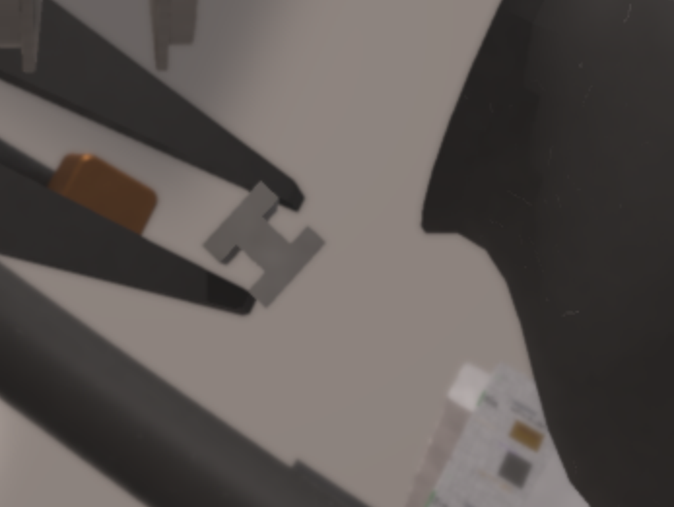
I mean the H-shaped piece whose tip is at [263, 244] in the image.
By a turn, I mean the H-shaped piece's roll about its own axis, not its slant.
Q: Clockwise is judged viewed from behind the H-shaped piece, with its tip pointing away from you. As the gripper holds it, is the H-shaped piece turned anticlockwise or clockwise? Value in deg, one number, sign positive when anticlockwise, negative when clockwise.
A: +16
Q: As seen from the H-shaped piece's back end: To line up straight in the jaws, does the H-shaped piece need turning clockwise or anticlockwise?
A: Clockwise
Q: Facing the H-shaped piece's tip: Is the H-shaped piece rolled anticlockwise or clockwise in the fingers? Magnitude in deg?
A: 16° clockwise
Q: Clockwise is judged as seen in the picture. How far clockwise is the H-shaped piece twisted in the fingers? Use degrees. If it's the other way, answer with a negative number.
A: +16
